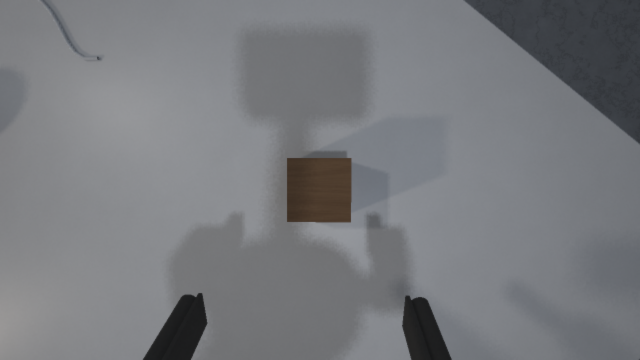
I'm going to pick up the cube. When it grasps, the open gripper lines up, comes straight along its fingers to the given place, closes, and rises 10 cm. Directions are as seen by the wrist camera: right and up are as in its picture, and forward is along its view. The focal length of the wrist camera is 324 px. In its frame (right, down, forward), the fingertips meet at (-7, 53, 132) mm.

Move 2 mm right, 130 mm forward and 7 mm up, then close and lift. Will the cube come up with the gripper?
No.

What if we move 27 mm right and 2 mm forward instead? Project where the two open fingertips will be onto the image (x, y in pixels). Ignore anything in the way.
(272, 306) and (469, 309)

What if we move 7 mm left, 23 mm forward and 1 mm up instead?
(207, 286) and (375, 288)

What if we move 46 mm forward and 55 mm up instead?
(234, 176) and (381, 176)

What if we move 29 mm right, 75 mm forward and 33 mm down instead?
(291, 313) and (418, 315)

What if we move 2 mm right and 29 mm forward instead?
(229, 285) and (392, 287)

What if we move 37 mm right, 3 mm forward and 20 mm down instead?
(296, 353) and (490, 356)
